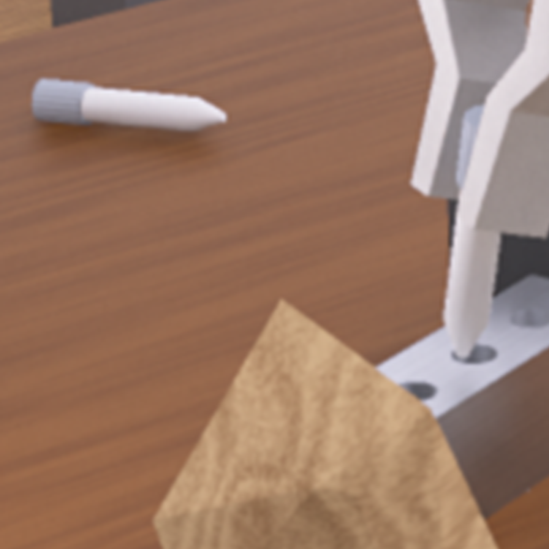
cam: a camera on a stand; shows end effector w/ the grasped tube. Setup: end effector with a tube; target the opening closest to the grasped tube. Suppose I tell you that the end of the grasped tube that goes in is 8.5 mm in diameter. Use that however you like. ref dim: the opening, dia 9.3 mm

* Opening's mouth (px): (474, 354)
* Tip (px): (461, 354)
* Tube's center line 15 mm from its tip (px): (470, 287)
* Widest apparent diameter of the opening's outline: 48 px
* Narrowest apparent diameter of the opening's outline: 20 px
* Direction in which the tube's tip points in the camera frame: [-0.10, 0.88, 0.46]
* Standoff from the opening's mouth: 2.9 mm
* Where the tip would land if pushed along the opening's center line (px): (462, 368)
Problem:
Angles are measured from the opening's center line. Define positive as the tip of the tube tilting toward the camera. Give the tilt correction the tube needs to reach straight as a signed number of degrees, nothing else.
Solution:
7
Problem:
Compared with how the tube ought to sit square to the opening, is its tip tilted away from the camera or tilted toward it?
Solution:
Away from the camera
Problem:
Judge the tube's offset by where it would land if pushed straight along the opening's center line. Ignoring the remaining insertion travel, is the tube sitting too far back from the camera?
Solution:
No.
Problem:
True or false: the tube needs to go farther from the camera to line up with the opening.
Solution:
True
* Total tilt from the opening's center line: 11 degrees
